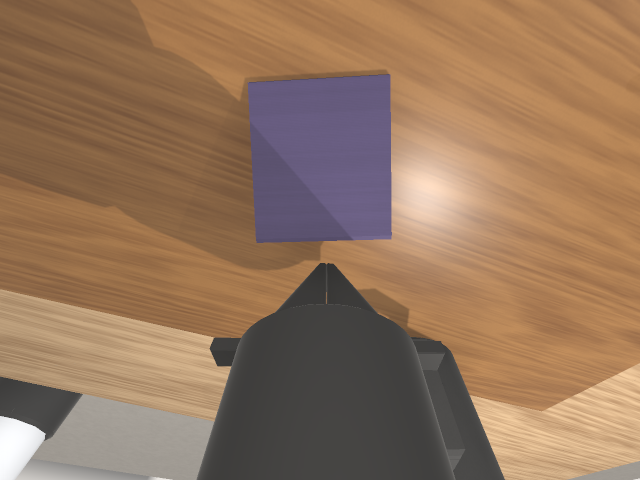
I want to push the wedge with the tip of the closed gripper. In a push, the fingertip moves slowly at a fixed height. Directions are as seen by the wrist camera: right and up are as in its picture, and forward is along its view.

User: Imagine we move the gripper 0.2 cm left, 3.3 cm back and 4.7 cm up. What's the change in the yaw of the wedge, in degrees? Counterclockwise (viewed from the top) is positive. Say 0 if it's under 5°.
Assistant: 0

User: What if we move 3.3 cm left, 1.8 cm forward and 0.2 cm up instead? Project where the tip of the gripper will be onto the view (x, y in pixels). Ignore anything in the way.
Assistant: (274, 267)
